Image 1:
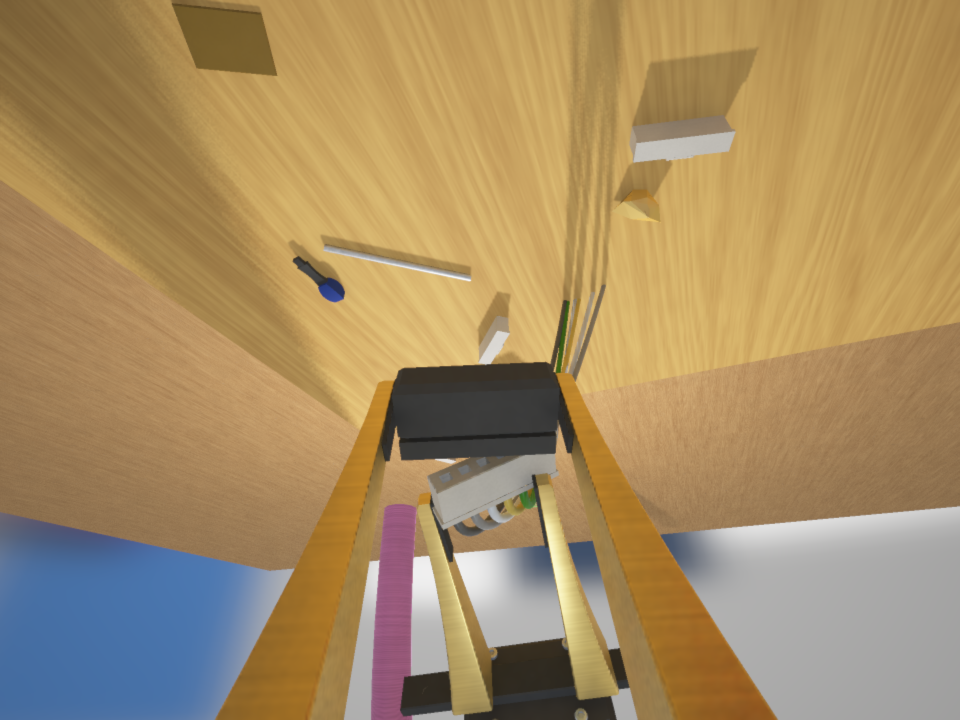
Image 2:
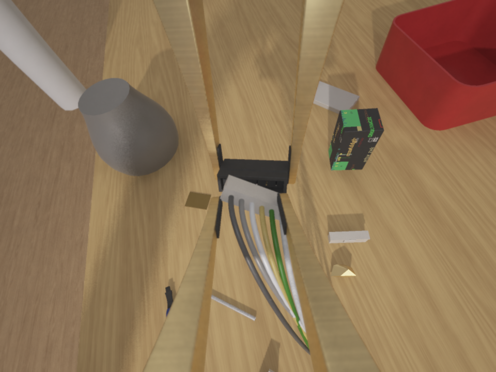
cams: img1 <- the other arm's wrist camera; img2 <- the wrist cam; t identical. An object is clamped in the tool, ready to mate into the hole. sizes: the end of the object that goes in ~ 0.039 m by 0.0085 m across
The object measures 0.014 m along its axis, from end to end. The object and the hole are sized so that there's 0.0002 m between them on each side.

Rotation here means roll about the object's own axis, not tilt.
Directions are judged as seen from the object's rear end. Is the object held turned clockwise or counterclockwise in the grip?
clockwise
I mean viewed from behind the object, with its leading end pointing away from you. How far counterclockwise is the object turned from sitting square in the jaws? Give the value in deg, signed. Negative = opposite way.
-25
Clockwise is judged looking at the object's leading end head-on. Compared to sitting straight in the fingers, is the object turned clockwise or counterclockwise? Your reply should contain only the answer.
counterclockwise
